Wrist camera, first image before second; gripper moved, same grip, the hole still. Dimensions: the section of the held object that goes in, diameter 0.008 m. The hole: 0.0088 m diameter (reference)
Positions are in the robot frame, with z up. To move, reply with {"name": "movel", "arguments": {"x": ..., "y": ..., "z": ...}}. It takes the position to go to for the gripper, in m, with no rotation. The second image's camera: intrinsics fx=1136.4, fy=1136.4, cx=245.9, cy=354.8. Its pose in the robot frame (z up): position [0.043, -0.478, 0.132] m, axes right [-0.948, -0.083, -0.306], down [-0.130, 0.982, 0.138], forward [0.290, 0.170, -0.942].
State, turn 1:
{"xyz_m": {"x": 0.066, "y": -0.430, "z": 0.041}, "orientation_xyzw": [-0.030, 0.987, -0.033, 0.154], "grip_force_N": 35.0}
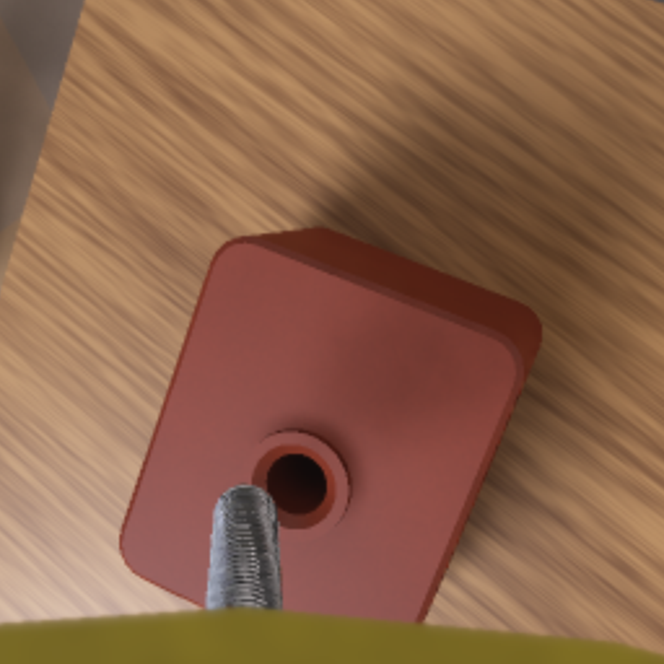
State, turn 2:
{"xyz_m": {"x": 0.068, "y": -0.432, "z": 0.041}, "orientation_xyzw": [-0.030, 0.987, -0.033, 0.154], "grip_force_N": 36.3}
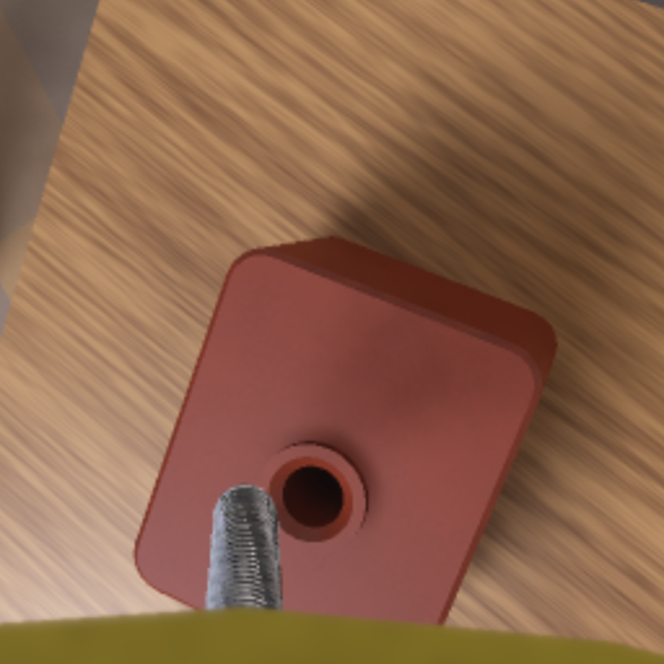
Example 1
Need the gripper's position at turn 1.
{"x": 0.066, "y": -0.430, "z": 0.041}
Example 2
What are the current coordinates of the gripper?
{"x": 0.068, "y": -0.432, "z": 0.041}
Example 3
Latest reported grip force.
36.3 N
